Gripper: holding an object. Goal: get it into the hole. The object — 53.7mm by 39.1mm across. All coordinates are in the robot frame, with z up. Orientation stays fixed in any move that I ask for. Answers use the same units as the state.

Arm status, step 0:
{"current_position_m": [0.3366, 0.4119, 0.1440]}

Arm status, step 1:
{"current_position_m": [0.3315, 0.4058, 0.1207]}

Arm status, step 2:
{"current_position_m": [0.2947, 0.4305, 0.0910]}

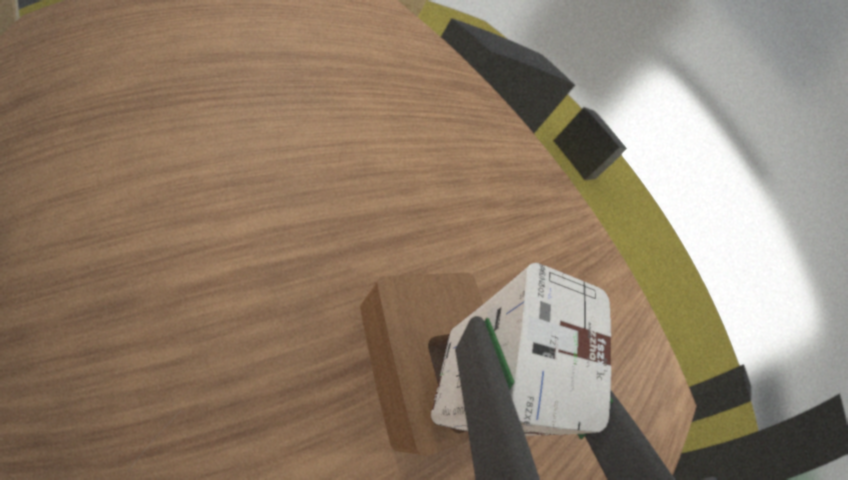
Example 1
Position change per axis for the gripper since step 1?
[-0.0368, 0.0247, -0.0297]
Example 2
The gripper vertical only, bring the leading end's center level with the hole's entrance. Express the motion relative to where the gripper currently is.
[0.0000, 0.0000, -0.0107]
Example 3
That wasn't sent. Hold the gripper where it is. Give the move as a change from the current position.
[0.0000, 0.0000, 0.0000]
